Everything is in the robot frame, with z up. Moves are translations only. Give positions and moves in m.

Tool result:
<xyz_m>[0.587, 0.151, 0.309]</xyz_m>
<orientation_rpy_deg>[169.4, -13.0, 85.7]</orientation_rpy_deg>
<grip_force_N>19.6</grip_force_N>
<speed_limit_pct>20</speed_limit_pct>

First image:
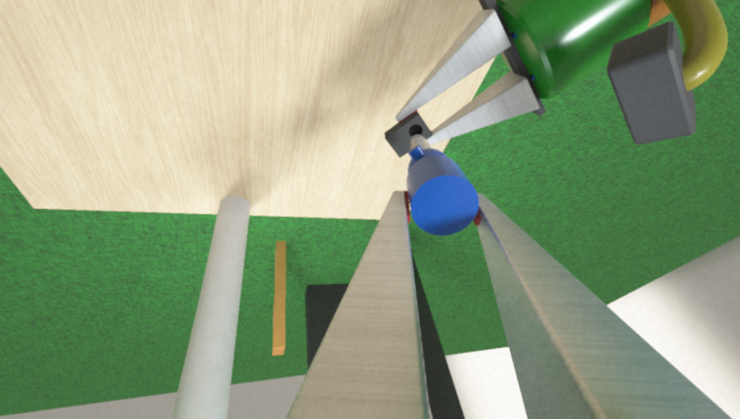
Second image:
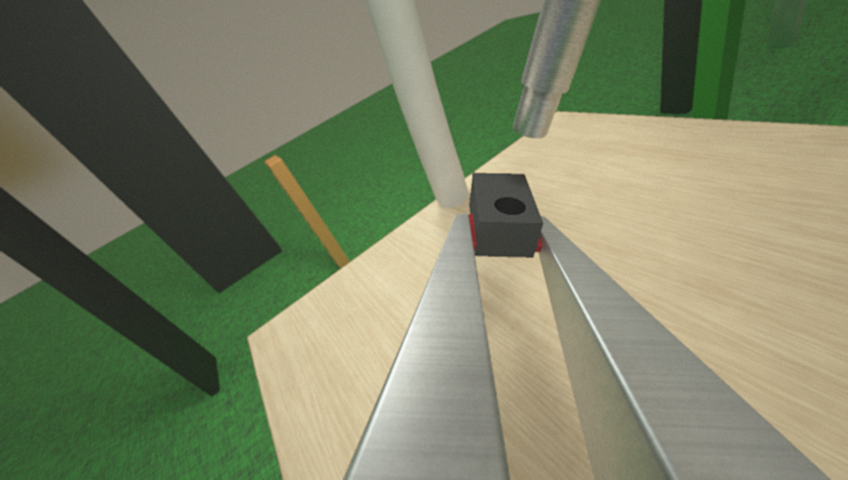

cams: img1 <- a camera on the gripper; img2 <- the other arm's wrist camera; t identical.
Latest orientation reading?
[169.4, -13.0, 85.7]
